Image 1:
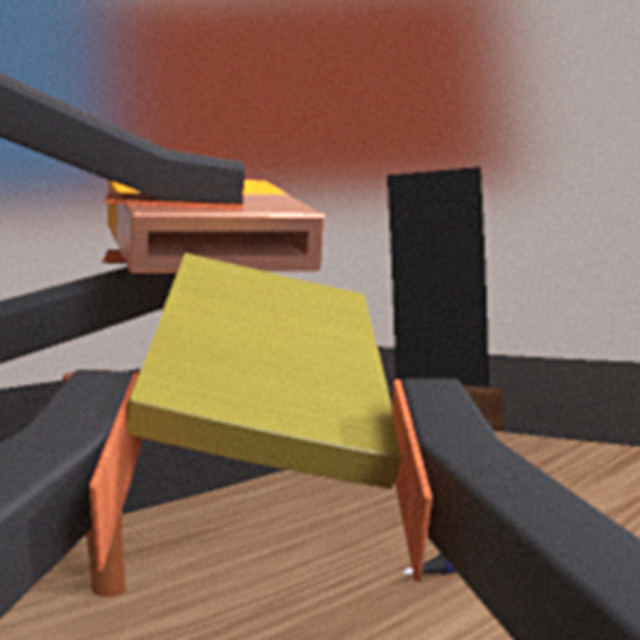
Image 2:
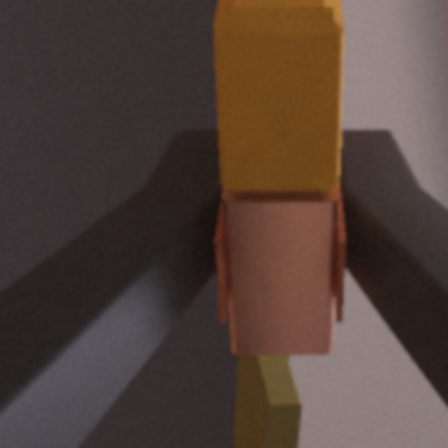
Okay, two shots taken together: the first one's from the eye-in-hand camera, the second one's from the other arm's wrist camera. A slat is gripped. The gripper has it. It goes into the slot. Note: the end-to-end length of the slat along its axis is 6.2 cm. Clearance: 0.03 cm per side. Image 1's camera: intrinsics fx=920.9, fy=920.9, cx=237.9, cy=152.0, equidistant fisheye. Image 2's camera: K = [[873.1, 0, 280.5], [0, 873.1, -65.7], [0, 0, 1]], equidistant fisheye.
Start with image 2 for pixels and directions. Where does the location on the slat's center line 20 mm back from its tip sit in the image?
(262, 438)

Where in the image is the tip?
(268, 344)

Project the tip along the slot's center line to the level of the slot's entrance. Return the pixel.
(266, 236)

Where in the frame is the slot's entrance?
(283, 247)

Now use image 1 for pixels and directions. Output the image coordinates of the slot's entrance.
(229, 243)

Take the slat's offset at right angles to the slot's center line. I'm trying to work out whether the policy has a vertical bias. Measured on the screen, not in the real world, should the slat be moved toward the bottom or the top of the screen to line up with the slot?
Top

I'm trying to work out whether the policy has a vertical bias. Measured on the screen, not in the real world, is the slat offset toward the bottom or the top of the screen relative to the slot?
Bottom

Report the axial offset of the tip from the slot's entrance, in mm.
24.2 mm

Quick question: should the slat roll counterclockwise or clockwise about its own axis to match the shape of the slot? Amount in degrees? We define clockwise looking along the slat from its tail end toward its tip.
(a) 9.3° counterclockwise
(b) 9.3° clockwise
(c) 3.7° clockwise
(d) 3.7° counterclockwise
a

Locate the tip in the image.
(272, 285)

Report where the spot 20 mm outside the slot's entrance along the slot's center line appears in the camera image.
(254, 267)

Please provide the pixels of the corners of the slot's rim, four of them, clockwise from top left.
(147, 230), (309, 230), (307, 256), (146, 257)

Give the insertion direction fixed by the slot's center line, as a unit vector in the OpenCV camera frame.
[-0.24, -0.12, 0.96]

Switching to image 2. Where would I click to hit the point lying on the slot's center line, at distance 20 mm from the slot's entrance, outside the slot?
(283, 339)

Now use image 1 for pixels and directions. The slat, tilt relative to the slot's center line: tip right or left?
Right

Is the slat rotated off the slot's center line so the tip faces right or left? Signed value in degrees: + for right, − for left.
+16.6

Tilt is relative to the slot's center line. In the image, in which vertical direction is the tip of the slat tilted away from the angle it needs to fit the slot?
Up

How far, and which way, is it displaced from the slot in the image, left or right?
2.3 mm right

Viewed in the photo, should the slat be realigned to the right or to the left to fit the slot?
Left

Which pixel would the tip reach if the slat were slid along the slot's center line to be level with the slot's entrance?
(240, 255)

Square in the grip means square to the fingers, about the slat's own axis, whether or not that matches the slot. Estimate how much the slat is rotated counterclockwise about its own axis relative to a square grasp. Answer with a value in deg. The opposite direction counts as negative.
-11.8

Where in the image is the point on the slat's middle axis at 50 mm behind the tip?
(265, 406)

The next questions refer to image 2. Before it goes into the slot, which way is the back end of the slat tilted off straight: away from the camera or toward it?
The back end is tilted 16.3° toward the camera.

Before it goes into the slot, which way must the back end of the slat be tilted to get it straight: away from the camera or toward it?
The back end must be tilted 16.3° away from the camera.
